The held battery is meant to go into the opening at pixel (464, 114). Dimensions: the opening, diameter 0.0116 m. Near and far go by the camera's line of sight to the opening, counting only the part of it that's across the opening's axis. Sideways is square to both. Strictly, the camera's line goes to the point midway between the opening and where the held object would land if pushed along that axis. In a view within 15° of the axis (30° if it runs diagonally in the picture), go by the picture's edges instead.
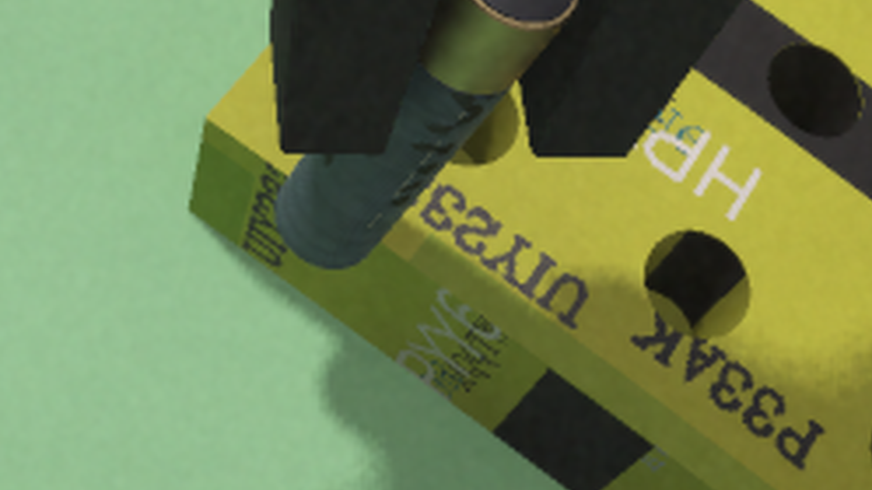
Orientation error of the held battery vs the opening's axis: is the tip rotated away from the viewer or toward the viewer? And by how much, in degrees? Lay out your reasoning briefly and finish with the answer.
If it were straight, the held battery would be seen about 26° from end-on
It's seen about 32° from end-on
Its back end leans 32 - 26 = 6° away from the viewer, so its tip points toward the viewer
Answer: Toward, 6 degrees
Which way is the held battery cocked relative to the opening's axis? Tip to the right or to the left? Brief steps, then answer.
Tip at [325, 220]
30 mm back along its center line: [445, 62]
If it were straight, that would be at [384, 63]
The difference has a component of 55.6 px to the right
At about 12.71 px/mm, that's 55.6 / 12.71 = 4.4 mm
Its back end leans asin(4.4 / 30) = 8° that way, so its tip points to the left
Answer: Left
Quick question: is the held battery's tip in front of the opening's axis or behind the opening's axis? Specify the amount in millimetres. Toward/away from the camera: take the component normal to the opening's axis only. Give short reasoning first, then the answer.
Tip at [325, 220], opening at [464, 114]
Gap along the axis ≈ 1.0 mm
Pushed straight in, it lands at [323, 224]
Its miss has a component of 158.0 px toward the viewer
Scale that way ≈ 8.95 px/mm
Offset = 158.0 / 8.95 = 17.7 mm
Answer: In front, 17.7 mm
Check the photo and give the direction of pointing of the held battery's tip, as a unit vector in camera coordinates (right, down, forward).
[-0.17, 0.38, 0.91]
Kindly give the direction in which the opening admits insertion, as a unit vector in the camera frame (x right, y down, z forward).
[0.00, 0.38, 0.93]
